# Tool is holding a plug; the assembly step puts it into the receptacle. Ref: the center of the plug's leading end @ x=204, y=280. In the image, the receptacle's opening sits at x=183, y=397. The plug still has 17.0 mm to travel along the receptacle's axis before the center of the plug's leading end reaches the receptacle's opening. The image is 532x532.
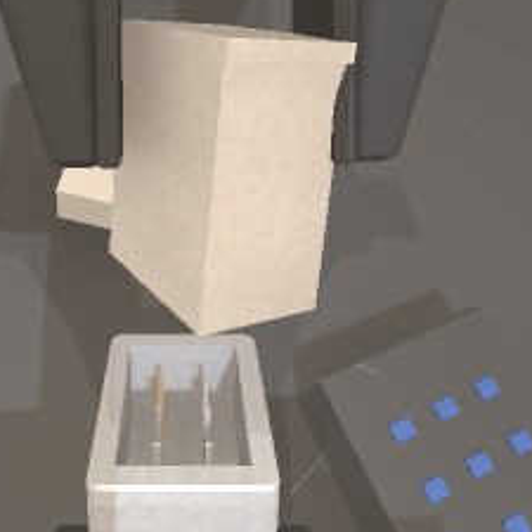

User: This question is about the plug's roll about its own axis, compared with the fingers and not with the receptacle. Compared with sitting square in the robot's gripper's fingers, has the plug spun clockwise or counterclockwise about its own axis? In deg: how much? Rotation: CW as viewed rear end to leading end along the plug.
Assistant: Counterclockwise, 26°
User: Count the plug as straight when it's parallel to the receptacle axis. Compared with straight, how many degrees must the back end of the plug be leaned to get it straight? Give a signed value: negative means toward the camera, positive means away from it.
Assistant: -5°
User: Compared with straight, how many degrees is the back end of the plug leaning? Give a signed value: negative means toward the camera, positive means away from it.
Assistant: +5°
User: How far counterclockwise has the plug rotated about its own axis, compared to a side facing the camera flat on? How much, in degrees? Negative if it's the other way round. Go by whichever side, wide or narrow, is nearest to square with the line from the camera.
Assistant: +34
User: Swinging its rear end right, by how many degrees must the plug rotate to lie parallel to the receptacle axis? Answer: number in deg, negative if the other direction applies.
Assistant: -4
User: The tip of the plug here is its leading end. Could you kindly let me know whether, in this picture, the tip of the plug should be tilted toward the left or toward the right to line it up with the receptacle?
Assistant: The tip should be tilted toward the right.
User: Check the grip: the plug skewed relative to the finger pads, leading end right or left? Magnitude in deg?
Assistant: Left, 4°
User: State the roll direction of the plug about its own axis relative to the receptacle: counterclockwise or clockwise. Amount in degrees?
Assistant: Counterclockwise, 30°
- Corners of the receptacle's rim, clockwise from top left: x=130, y=345, x=235, y=345, x=251, y=466, x=114, y=466
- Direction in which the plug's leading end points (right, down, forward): [-0.08, 0.98, 0.19]
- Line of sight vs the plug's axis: 65°
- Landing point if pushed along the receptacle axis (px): x=203, y=405
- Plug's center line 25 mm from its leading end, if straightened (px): x=207, y=65
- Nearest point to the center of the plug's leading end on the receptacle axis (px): x=183, y=275
